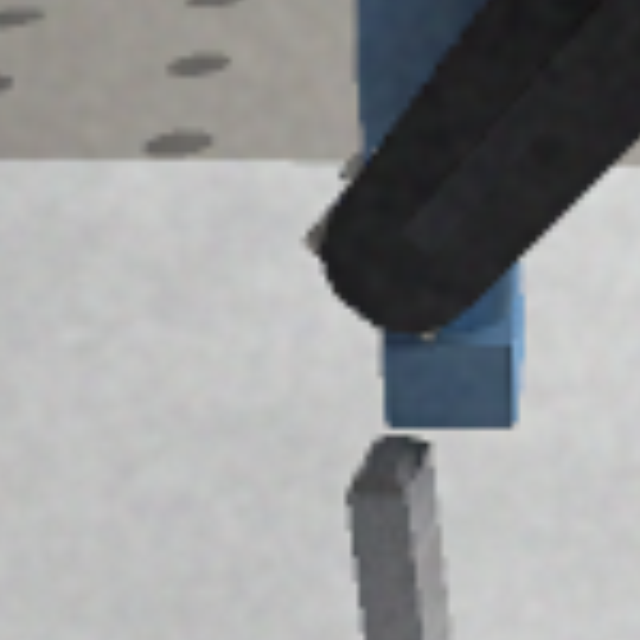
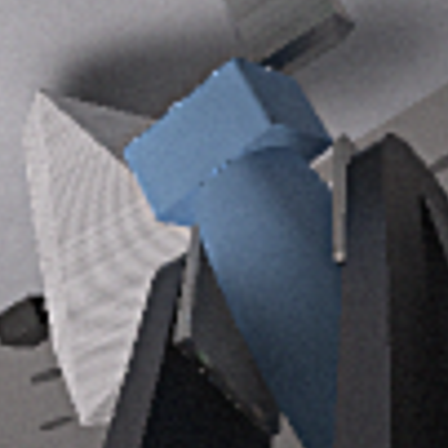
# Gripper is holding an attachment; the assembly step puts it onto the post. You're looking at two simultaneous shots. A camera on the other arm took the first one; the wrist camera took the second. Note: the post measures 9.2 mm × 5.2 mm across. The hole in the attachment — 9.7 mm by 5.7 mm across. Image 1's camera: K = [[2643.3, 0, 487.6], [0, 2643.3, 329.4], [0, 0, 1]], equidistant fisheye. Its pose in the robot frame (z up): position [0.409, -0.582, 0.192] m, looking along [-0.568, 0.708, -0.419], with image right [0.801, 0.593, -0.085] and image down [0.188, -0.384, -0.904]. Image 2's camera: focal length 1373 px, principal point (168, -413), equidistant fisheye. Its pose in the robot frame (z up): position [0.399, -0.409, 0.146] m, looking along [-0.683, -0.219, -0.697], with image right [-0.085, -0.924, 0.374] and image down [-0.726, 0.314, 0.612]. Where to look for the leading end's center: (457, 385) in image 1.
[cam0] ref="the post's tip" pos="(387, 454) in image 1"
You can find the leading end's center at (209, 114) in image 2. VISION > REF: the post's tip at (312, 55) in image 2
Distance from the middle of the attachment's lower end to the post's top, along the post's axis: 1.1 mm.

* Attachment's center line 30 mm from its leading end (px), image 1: (439, 67)
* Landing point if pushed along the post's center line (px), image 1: (458, 397)
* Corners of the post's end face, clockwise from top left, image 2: (278, 70), (335, 33), (345, 40), (289, 76)
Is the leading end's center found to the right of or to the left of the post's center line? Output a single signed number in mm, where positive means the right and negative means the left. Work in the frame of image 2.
-11.2
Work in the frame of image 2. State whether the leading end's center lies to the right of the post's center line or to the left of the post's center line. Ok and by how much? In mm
Left, 11.2 mm
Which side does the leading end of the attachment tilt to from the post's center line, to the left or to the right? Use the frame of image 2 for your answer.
Left
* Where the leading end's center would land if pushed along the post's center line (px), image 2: (204, 104)
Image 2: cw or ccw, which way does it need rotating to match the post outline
cw
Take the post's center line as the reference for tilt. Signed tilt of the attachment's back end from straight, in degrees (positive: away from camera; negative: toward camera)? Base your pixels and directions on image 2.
-4°
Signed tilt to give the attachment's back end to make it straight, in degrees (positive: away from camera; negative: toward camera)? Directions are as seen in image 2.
+4°
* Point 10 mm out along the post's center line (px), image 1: (375, 346)
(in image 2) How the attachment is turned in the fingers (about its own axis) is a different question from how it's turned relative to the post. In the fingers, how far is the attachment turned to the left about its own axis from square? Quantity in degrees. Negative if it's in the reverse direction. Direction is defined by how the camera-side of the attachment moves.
+4
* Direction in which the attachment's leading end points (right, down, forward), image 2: [-0.40, -0.54, 0.74]
